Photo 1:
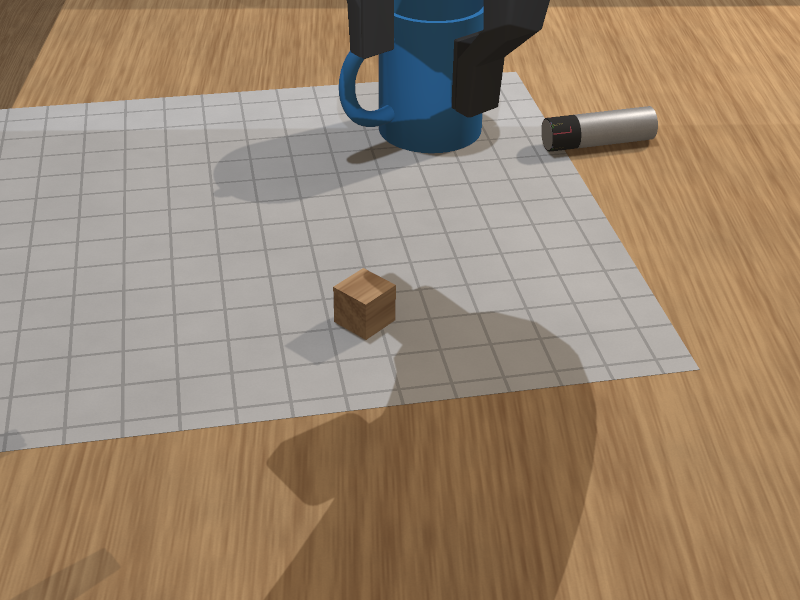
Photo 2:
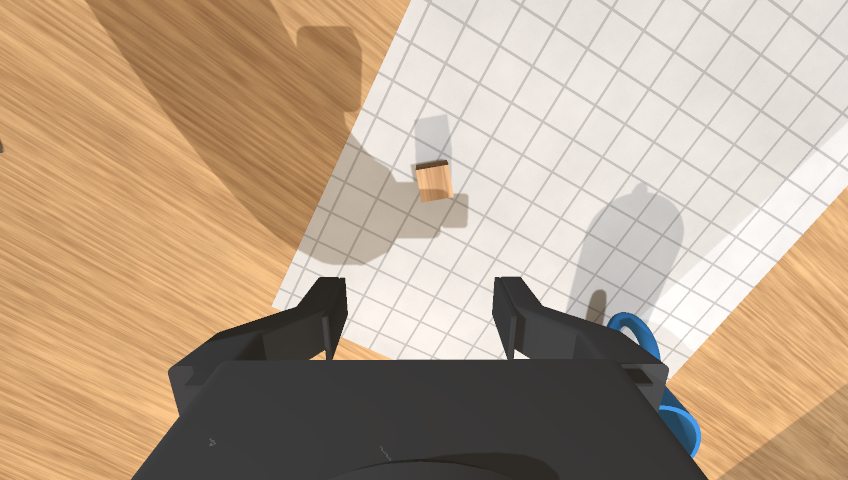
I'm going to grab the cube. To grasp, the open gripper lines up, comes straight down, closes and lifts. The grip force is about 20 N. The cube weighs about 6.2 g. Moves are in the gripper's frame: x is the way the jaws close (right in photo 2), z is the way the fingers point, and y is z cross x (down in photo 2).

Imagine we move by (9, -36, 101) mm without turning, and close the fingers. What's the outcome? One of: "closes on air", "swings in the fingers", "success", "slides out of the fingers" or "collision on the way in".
closes on air
